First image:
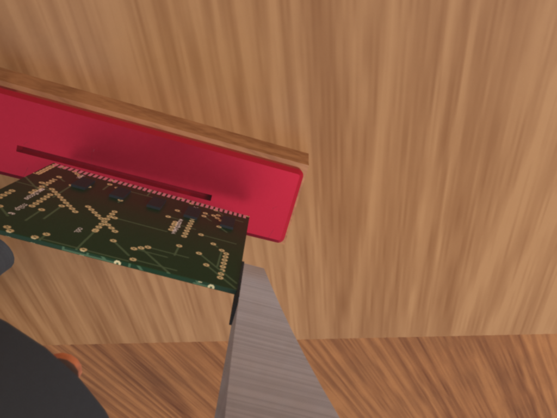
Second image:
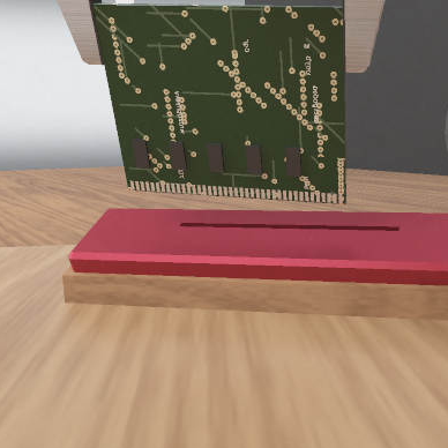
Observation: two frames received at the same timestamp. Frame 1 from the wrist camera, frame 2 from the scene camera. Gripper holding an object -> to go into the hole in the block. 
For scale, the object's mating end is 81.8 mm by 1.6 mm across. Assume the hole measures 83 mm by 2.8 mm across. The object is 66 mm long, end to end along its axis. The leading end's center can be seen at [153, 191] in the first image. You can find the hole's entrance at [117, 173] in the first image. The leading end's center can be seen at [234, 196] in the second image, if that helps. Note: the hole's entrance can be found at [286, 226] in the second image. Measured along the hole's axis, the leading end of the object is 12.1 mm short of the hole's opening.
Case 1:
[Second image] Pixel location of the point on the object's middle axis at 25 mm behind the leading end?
[227, 130]

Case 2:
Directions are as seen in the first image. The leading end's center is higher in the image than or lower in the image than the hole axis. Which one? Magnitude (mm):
5.3 mm lower

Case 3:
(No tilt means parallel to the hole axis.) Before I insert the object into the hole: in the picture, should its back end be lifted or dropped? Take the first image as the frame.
Lifted

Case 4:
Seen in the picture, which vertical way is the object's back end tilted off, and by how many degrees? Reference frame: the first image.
Down, 2°

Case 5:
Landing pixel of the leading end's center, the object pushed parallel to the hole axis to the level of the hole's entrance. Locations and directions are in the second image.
[240, 225]

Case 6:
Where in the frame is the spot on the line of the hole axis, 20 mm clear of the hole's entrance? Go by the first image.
[104, 184]

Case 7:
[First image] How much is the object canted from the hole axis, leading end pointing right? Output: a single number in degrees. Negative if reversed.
4

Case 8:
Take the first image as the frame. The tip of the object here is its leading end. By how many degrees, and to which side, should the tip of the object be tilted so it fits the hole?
4° to the left

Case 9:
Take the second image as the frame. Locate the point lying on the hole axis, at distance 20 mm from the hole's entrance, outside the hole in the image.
[278, 177]

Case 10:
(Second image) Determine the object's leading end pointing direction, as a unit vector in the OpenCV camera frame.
[0.03, 0.84, 0.54]

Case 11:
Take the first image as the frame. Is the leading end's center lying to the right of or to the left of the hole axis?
Right

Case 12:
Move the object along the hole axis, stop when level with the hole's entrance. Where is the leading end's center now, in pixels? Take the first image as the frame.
[158, 185]

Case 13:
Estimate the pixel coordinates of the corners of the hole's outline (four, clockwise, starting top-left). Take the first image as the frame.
[19, 145], [210, 194], [208, 200], [18, 151]

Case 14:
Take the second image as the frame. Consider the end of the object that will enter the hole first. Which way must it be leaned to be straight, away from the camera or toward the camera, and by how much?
Away from the camera, 2°
